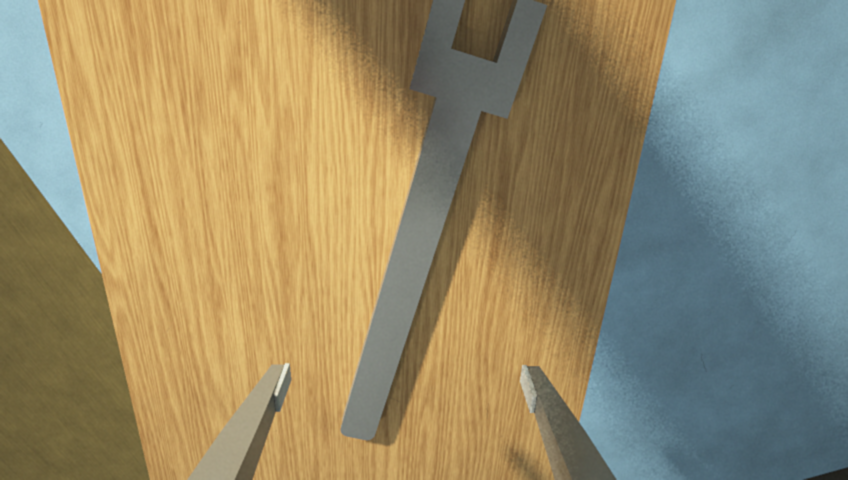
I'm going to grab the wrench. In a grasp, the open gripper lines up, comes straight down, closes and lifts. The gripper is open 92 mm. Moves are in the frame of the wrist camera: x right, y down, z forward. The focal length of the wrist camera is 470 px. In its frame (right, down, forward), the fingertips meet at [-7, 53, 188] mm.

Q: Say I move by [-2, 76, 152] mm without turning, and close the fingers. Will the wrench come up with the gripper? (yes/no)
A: no
